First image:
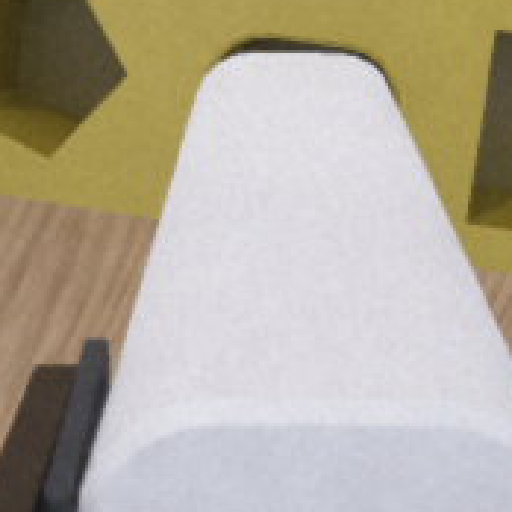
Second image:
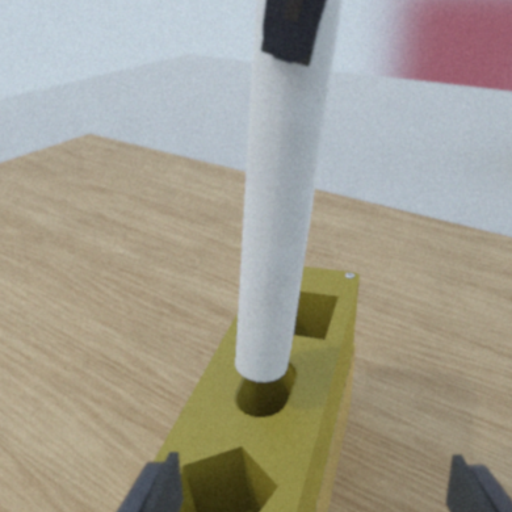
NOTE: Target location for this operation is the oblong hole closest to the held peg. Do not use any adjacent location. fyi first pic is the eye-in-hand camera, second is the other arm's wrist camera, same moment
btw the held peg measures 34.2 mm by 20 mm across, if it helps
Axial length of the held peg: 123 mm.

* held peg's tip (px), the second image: (264, 355)

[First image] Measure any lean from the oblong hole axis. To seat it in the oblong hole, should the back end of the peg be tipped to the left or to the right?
left

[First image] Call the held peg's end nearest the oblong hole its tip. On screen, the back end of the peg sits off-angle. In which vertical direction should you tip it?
Up

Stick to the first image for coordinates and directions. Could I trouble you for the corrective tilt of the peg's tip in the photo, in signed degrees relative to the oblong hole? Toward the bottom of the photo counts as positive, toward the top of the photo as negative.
+8°
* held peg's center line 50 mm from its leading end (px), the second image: (276, 240)
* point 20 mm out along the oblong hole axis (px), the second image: (264, 348)
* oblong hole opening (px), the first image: (300, 100)
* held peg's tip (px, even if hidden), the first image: (294, 109)
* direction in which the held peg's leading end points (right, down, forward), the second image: [-0.12, 0.78, 0.61]
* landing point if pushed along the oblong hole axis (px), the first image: (298, 99)
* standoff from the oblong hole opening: 17 mm
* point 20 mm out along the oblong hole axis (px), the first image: (295, 112)
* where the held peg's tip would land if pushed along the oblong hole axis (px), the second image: (266, 384)
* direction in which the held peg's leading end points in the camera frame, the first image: [0.00, -0.21, 0.98]

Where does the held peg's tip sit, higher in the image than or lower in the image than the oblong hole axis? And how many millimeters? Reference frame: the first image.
0 mm

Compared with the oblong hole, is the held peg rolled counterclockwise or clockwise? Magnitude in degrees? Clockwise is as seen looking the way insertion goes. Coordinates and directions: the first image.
counterclockwise, 7 degrees
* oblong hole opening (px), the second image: (267, 383)

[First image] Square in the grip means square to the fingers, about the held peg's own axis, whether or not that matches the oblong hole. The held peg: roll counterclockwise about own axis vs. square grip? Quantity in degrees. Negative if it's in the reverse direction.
0

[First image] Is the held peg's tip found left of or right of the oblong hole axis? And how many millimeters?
0 mm
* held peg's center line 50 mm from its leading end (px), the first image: (301, 200)

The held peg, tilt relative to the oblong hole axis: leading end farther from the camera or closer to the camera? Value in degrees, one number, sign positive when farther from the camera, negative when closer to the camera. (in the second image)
-2

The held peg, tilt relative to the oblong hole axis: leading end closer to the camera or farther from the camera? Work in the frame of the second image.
closer
